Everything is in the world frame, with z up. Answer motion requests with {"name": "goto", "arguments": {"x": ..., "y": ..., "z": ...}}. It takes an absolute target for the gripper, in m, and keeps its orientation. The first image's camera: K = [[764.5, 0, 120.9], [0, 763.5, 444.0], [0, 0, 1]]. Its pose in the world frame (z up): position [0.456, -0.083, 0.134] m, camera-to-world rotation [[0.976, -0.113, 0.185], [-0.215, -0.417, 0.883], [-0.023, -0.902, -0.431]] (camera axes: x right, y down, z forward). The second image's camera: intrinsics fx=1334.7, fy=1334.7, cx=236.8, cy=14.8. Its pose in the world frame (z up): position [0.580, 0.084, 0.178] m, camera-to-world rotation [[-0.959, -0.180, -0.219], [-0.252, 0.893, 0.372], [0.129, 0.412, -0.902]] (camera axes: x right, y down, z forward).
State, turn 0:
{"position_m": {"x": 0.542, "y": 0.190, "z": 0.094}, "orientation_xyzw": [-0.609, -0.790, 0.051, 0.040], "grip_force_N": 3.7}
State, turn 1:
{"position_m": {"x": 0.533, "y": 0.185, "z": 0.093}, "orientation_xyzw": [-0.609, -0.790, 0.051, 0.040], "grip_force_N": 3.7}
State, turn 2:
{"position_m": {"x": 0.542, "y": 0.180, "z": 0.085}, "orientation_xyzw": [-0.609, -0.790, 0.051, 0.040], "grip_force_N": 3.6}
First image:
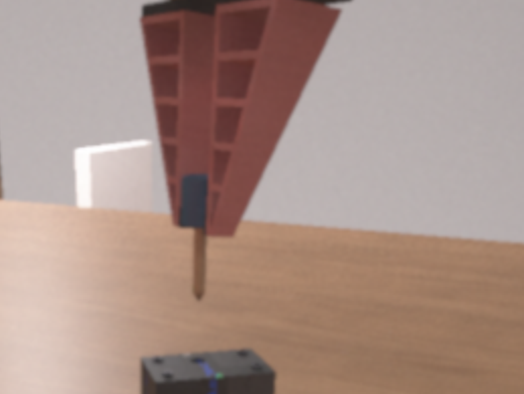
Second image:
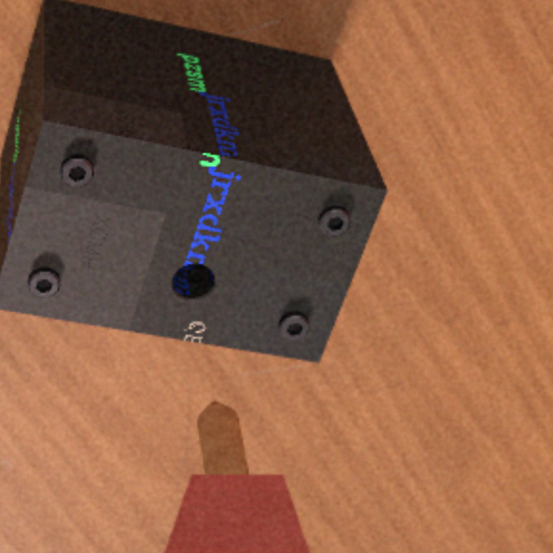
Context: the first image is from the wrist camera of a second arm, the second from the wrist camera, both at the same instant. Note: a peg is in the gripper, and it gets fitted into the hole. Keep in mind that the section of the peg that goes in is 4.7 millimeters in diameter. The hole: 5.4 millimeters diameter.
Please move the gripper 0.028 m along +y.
{"name": "goto", "arguments": {"x": 0.542, "y": 0.208, "z": 0.085}}
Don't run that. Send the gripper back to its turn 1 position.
{"name": "goto", "arguments": {"x": 0.533, "y": 0.185, "z": 0.093}}
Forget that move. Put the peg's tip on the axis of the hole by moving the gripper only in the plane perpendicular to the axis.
{"name": "goto", "arguments": {"x": 0.542, "y": 0.180, "z": 0.085}}
